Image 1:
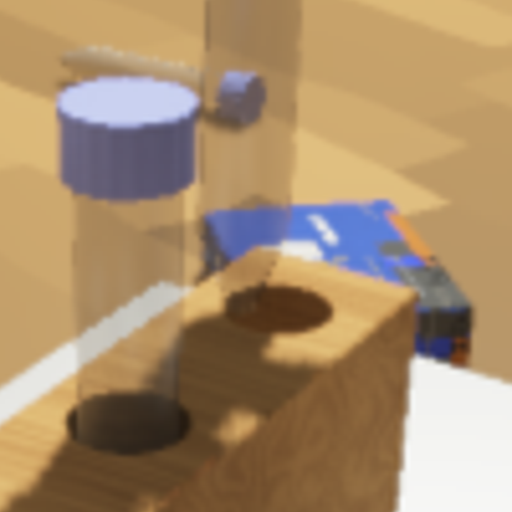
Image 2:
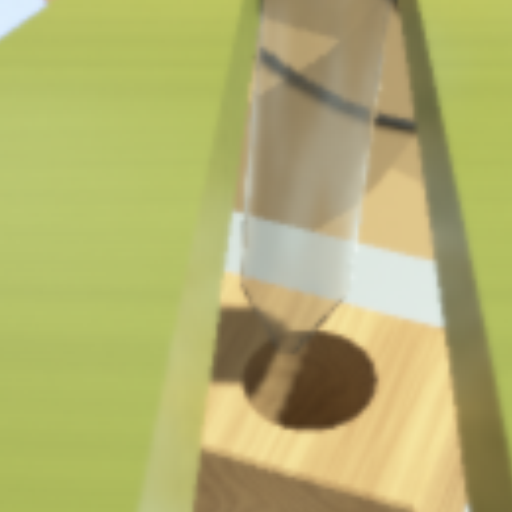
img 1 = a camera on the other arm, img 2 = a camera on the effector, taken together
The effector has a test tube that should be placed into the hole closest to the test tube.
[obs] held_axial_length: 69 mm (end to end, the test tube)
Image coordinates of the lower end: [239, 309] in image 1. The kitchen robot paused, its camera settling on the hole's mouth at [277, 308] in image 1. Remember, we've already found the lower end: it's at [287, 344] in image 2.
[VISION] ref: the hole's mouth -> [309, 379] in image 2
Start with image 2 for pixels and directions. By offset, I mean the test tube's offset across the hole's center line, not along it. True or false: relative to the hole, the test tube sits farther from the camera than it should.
True
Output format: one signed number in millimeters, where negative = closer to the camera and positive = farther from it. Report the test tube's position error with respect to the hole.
5
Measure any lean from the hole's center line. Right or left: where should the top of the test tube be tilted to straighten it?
left
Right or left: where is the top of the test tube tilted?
right
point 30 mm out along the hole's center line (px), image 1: [287, 86]
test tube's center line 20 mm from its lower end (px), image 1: [246, 157]
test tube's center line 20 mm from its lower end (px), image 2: [302, 211]
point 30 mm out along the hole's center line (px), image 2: [305, 168]
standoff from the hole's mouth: 1 mm
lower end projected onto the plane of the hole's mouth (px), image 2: [287, 347]
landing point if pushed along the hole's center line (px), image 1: [239, 313]
